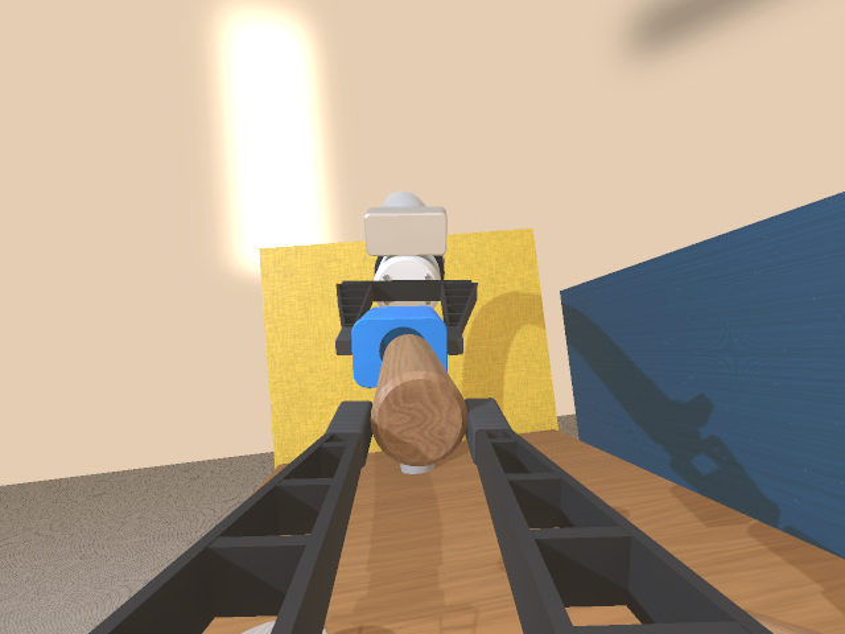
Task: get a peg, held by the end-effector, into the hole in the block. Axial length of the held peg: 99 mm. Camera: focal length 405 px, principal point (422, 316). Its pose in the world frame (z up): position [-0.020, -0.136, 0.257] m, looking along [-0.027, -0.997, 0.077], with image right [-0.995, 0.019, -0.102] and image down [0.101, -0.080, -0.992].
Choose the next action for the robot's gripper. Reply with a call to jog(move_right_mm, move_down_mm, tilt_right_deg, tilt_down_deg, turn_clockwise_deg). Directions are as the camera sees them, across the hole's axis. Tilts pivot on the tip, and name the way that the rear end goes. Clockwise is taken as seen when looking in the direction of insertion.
jog(-3.0, -0.5, -1, 3, 0)

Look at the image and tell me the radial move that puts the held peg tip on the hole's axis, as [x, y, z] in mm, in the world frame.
[2.9, 0.1, 0.8]

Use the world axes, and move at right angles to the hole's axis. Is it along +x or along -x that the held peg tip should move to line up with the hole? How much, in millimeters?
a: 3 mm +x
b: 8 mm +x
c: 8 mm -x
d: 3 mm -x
a
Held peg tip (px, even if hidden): (408, 359)
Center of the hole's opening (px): (403, 350)
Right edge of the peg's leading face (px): (430, 358)
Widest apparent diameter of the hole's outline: 48 px
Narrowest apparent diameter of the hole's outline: 47 px
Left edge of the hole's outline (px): (379, 350)
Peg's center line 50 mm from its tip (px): (412, 380)
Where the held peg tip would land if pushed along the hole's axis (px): (408, 351)
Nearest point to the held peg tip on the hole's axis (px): (402, 358)
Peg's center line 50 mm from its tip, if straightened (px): (409, 386)
